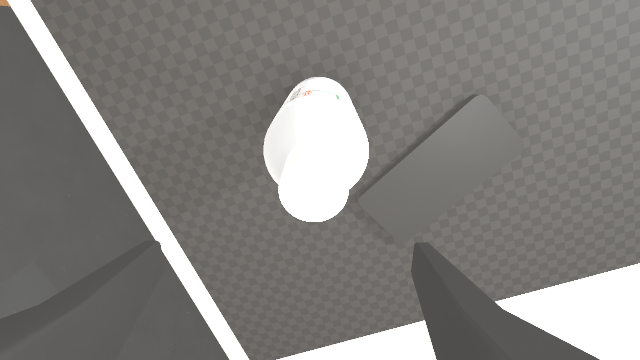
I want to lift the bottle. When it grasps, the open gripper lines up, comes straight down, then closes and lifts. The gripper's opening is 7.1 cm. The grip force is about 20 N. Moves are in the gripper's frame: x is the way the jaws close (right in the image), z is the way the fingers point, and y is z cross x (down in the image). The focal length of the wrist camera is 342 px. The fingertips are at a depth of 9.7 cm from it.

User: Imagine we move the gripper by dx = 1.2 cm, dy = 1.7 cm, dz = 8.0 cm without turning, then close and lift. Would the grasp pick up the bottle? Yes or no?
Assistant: No

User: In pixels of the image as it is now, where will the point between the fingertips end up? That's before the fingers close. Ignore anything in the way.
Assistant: (327, 195)

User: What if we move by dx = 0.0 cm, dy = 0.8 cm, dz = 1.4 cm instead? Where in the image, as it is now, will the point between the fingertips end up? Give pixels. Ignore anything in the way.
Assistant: (292, 252)

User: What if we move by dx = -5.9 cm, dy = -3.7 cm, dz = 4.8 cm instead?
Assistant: (138, 96)

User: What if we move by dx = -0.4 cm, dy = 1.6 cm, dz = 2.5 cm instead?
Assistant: (283, 253)

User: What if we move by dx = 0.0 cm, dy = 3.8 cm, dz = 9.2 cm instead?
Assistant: (305, 219)

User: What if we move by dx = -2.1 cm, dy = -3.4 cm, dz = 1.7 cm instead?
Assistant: (216, 124)

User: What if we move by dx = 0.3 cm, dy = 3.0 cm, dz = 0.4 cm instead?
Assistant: (301, 327)

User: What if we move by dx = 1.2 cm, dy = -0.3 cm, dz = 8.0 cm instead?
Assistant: (327, 157)

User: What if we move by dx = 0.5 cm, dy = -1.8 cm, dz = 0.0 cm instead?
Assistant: (305, 200)
